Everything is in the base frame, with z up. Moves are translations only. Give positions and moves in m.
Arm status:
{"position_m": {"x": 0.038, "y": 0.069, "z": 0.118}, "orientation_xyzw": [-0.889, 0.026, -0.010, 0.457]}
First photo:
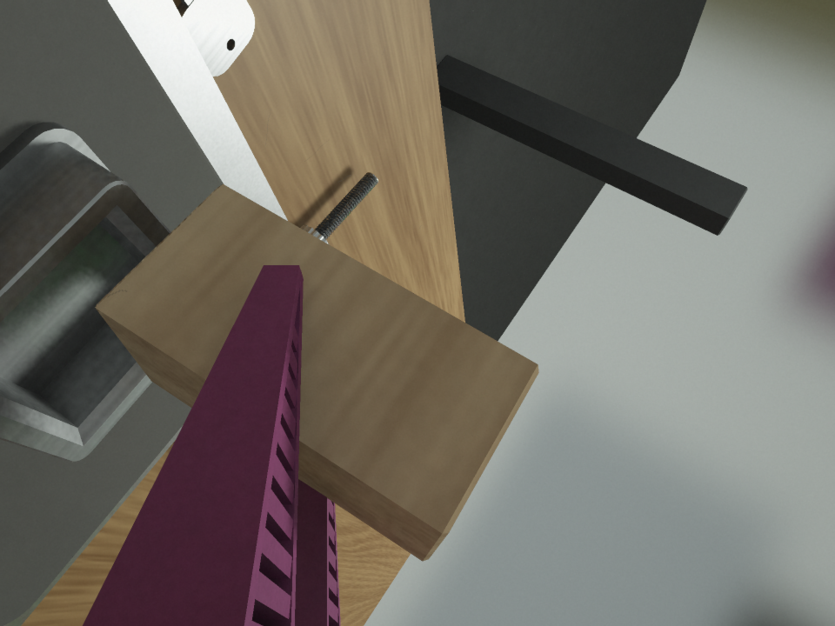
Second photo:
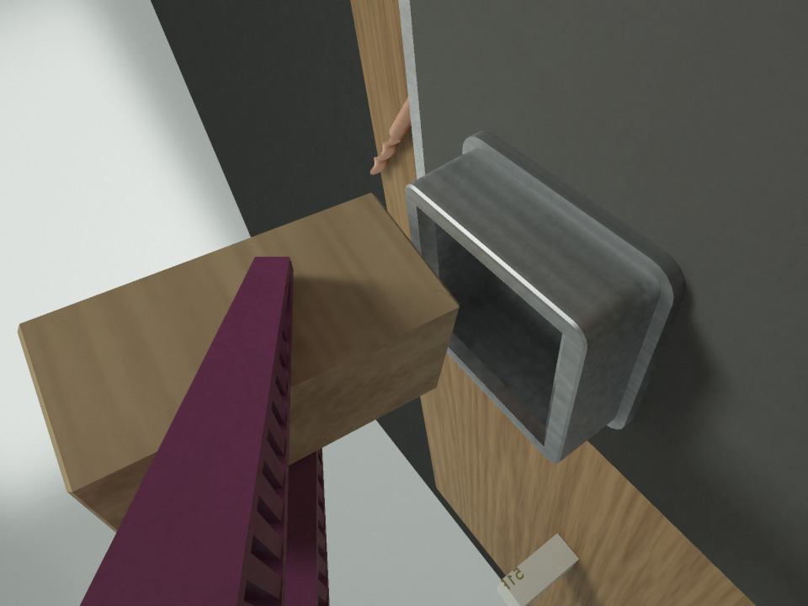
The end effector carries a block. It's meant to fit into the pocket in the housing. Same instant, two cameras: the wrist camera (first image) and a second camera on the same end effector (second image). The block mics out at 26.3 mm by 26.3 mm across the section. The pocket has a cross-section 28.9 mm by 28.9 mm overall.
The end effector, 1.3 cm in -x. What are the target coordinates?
{"x": 0.025, "y": 0.069, "z": 0.118}

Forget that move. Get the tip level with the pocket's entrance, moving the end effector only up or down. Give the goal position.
{"x": 0.038, "y": 0.069, "z": 0.113}
